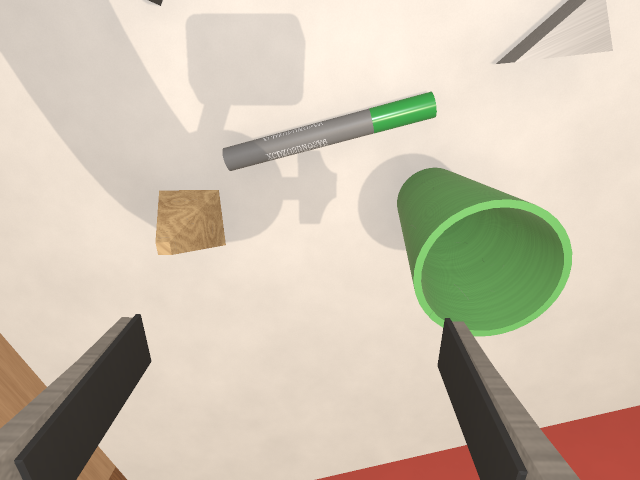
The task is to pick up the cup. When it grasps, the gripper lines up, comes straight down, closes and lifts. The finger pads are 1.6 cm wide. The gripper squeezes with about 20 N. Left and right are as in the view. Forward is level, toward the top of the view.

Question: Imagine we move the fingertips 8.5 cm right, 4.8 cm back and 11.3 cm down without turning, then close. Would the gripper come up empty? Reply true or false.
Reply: true

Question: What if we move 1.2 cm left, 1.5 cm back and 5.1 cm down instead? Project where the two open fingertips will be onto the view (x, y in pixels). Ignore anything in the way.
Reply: (179, 290) and (373, 293)

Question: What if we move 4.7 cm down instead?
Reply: (200, 263) and (407, 264)
